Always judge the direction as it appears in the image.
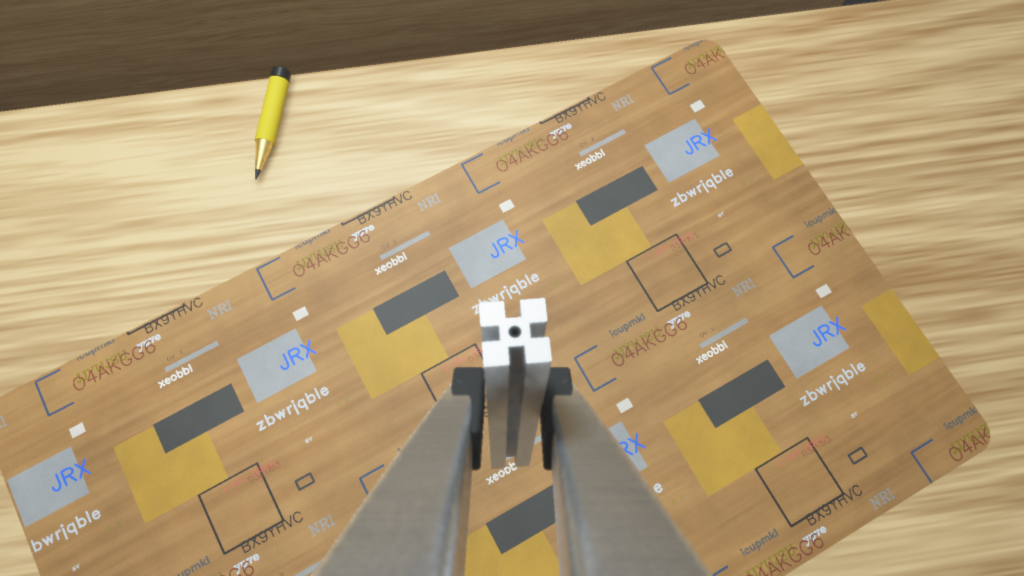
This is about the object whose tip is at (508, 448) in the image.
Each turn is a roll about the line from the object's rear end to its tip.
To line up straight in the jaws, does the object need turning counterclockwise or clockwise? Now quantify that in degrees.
5° clockwise
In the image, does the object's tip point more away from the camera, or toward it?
away
